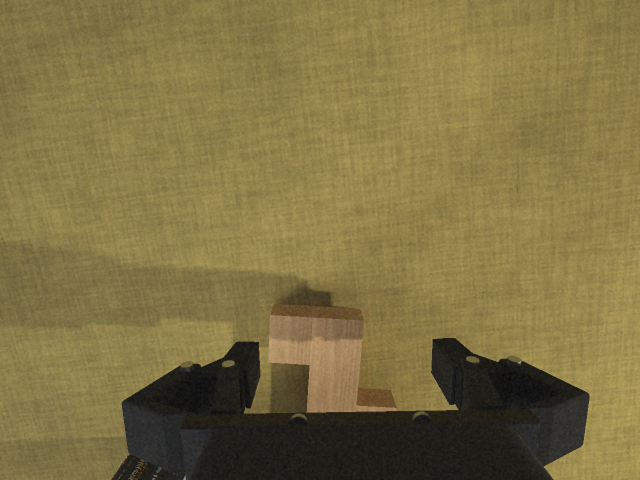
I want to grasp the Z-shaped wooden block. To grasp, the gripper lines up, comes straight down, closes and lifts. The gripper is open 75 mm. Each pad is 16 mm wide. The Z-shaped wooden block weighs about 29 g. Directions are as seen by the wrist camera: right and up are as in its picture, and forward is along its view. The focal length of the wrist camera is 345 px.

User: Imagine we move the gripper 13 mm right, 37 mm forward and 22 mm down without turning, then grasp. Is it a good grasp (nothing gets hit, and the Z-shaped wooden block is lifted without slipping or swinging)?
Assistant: Yes

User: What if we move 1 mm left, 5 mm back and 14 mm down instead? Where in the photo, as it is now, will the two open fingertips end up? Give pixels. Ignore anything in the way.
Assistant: (254, 397) and (432, 394)

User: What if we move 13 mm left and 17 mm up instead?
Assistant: (230, 318) and (402, 315)

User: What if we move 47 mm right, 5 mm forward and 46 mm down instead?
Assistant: (364, 455) and (530, 452)

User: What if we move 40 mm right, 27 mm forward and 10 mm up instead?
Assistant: (346, 320) and (492, 318)
